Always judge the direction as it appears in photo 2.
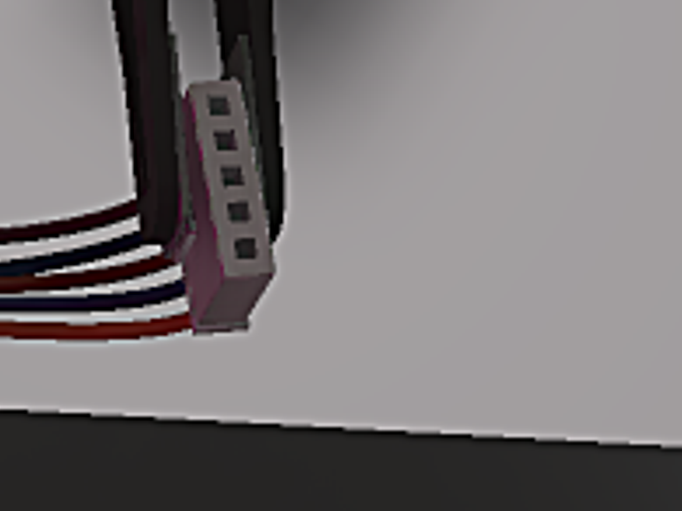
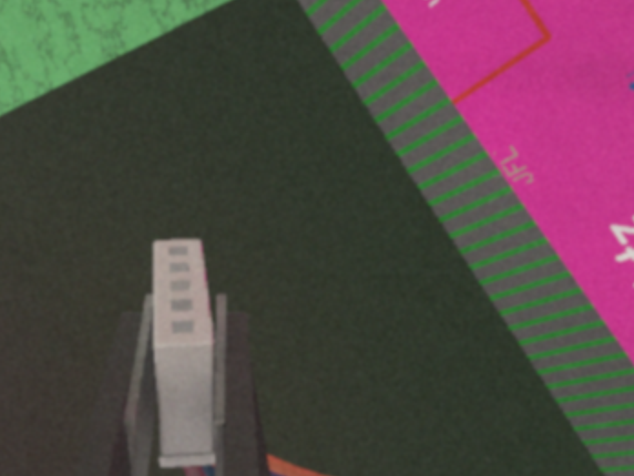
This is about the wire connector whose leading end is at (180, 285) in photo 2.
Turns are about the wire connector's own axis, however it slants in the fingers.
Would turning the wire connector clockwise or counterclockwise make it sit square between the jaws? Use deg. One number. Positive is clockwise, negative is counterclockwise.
5
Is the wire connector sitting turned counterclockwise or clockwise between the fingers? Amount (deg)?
counterclockwise, 5°
